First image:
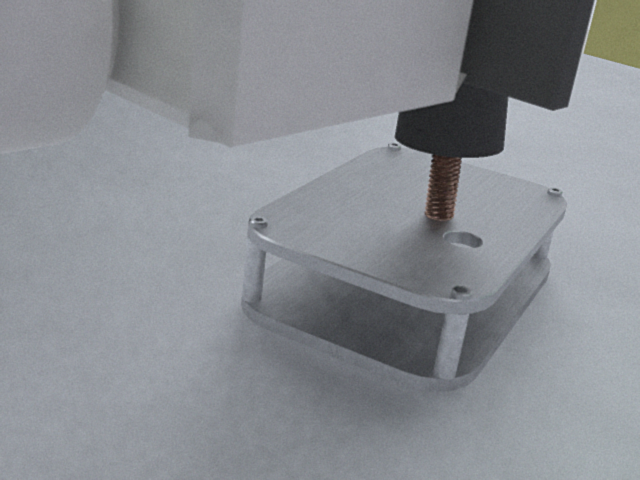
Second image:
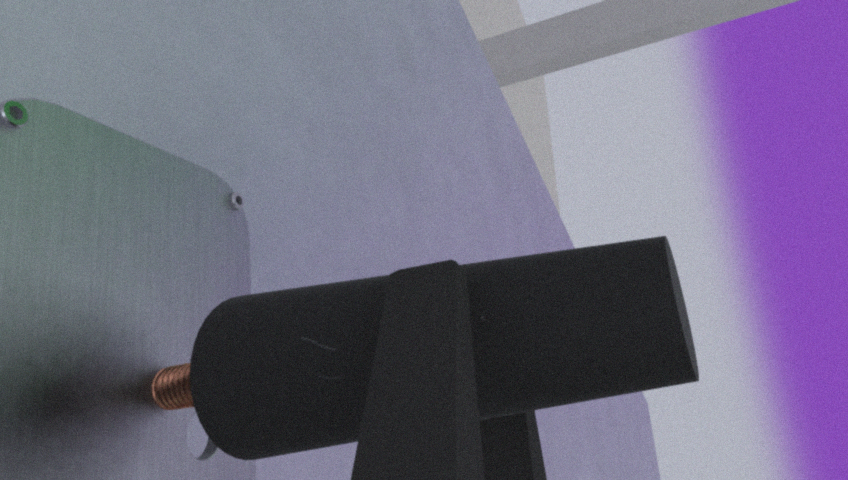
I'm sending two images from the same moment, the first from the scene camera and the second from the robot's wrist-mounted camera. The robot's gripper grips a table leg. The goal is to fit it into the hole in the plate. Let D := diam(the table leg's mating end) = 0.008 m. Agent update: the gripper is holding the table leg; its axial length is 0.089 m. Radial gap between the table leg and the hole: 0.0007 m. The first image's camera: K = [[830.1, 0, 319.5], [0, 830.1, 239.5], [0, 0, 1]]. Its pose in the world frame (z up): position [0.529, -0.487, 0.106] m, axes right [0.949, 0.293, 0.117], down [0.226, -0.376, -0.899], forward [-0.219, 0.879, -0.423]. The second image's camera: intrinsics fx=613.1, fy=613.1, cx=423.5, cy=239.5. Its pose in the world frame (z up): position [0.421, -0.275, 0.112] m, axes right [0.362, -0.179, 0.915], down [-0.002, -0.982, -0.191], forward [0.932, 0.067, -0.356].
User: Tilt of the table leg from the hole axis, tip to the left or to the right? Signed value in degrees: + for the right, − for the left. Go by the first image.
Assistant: 3.3
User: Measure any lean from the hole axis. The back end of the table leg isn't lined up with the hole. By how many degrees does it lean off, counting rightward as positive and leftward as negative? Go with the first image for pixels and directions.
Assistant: -3.3°
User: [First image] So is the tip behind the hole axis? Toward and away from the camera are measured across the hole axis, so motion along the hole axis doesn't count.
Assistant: Yes
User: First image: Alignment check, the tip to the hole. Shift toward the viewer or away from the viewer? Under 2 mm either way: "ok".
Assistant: Toward
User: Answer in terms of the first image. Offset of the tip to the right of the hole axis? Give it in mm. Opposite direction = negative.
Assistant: -7.1
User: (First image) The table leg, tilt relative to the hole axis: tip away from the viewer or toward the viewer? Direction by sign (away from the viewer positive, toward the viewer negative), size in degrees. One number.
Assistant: -1.6
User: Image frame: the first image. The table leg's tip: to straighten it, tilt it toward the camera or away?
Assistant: Away, by 1.6°.
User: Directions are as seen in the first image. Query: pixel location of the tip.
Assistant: (439, 215)
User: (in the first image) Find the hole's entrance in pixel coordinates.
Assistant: (463, 239)
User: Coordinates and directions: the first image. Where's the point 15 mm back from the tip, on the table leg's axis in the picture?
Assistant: (446, 160)
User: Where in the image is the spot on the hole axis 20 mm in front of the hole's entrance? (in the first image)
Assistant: (479, 163)
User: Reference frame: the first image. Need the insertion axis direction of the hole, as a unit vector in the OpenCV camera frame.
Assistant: [-0.12, 0.90, 0.42]
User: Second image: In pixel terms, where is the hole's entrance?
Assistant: (205, 433)
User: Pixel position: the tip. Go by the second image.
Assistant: (168, 388)
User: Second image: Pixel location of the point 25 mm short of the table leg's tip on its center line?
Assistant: (275, 371)
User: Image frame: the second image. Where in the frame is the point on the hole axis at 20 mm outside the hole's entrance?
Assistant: (291, 425)
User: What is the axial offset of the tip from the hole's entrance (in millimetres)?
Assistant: 0.4
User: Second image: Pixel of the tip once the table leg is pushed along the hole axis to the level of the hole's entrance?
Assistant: (166, 388)
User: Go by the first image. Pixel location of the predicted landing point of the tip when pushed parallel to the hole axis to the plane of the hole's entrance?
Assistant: (438, 217)
